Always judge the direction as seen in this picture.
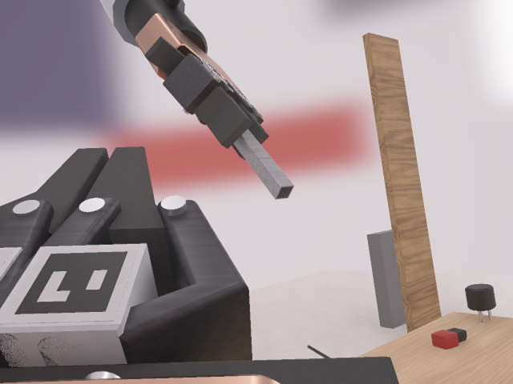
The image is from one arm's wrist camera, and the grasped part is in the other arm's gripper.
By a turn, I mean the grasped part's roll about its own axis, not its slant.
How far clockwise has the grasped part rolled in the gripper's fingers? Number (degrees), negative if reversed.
-30.4
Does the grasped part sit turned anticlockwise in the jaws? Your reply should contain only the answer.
yes
